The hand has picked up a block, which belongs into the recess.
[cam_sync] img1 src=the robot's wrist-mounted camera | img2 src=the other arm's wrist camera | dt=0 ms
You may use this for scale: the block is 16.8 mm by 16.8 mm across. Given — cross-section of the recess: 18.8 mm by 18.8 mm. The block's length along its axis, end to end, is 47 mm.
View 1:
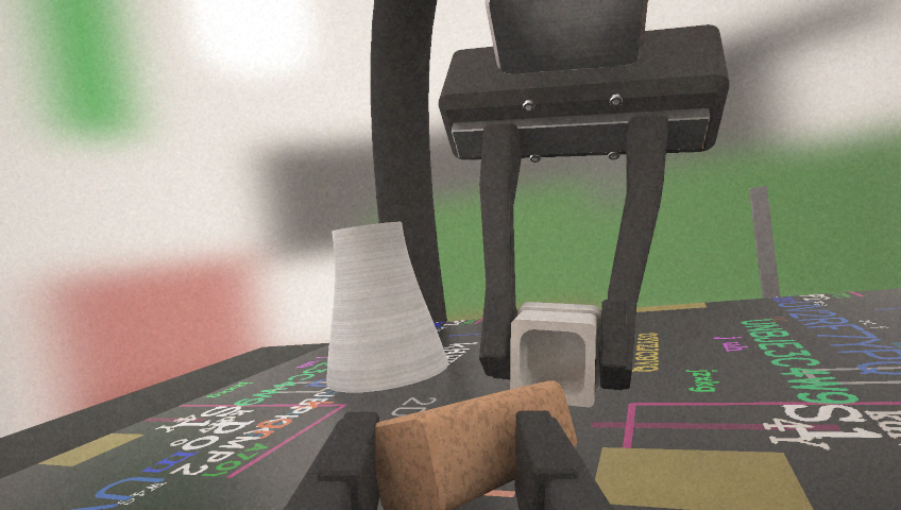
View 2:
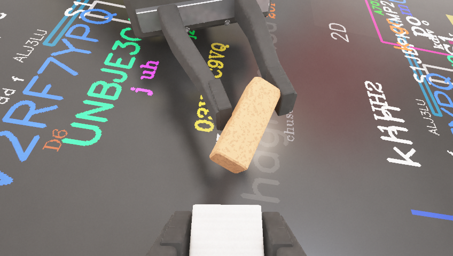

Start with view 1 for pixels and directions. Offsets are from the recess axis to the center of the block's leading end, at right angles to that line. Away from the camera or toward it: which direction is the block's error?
Away from the camera.

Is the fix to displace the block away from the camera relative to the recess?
No

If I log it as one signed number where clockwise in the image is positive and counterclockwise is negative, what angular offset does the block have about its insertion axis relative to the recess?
-21°

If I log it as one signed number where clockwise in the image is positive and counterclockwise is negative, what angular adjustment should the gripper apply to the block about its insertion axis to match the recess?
21°

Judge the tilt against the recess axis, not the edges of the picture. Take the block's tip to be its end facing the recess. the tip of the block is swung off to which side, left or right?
right

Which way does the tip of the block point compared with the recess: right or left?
Right

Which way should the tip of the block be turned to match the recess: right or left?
Left

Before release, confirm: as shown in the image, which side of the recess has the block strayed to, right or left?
Right

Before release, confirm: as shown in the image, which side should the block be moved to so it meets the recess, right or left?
Left

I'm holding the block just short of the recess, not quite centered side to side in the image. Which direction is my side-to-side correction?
Leftward.

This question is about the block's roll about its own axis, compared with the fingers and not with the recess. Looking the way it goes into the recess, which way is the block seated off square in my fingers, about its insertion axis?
Counterclockwise

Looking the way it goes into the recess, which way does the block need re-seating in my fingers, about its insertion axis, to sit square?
Clockwise
